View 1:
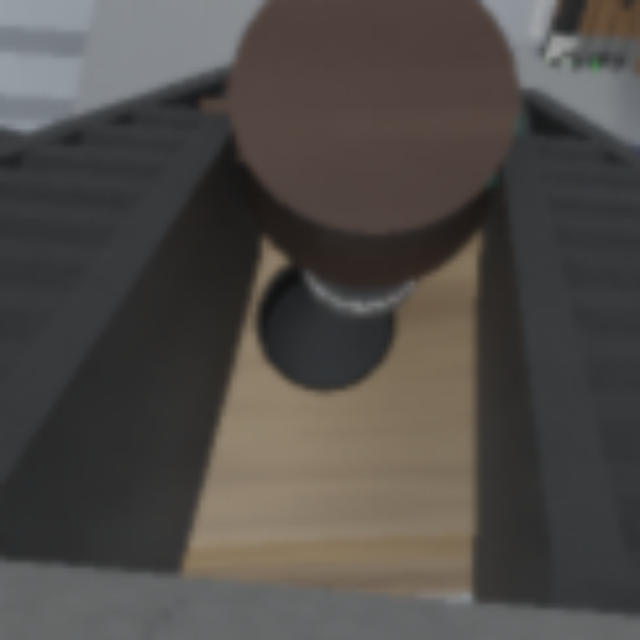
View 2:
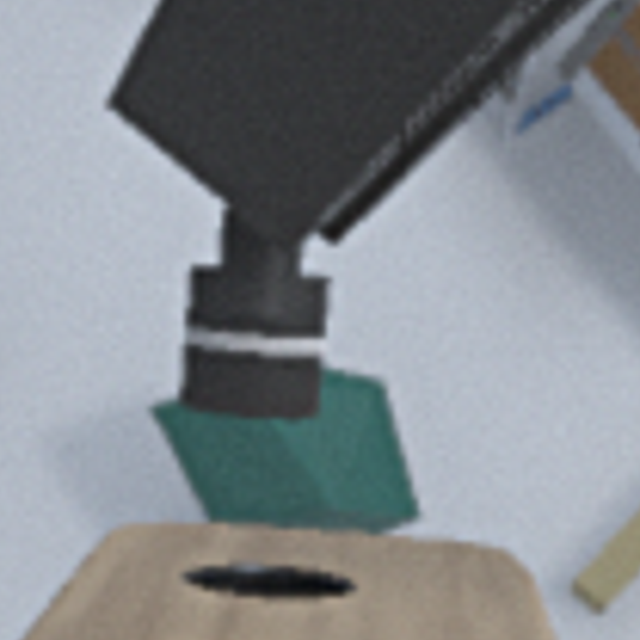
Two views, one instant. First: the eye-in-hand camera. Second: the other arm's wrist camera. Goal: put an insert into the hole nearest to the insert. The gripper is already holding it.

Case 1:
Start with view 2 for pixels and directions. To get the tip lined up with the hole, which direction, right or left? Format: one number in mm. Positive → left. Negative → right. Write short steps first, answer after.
Tip at (248, 411), hole at (269, 581)
Gap along the axis ≈ 11.8 mm
Pushed straight in, it lands at (239, 570)
Its miss has a component of 30.6 px left
Scale that way ≈ 13.67 px/mm
Offset = 30.6 / 13.67 = 2.2 mm
Final answer: -2.2
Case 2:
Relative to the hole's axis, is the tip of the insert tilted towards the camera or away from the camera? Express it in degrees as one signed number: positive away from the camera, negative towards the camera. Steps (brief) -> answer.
If it were straight, the insert would be seen about 83° from end-on
It's seen about 85° from end-on
Its rear end leans 85 - 83 = 2° away from the camera, so its tip points towards the camera
Final answer: -2
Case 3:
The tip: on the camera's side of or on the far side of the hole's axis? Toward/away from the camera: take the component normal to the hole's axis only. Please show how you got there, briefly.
View 2: tip at (248, 411), hole at (269, 581)
View 1: tip at (361, 259), hole at (325, 320)
Let g be the gap along the axis, d the offset away from view 2's camera, and s the offset to the right in view 2
s ≈ -2.2 mm
In view 2 it looks 12.3 mm out along the axis: 0.98 g + 0.19 d = 12.3
In view 1 it looks 3.6 mm across the axis (right is positive): 1.0 d - 0.04 s = 3.6
Solving: g = 11.9 mm, d = 3.5 mm
Final answer: Far side
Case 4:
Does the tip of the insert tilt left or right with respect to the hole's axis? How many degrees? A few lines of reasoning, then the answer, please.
Tip at (248, 411)
10 mm back along its center line: (260, 274)
If it were straight, that would be at (256, 274)
The difference has a component of 4.0 px right
At about 13.83 px/mm, that's 4.0 / 13.83 = 0.3 mm
Its rear end leans asin(0.3 / 10) = 2° that way, so its tip points left
Final answer: 2 deg left
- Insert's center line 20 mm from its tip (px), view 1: (366, 199)
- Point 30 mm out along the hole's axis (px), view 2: (294, 161)
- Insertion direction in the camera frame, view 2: [-0.06, 0.98, 0.17]
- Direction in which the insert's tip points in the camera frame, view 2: [-0.09, 0.99, 0.15]
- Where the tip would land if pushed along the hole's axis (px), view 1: (362, 292)
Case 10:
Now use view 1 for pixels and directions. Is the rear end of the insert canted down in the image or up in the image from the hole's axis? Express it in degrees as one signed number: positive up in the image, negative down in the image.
-2
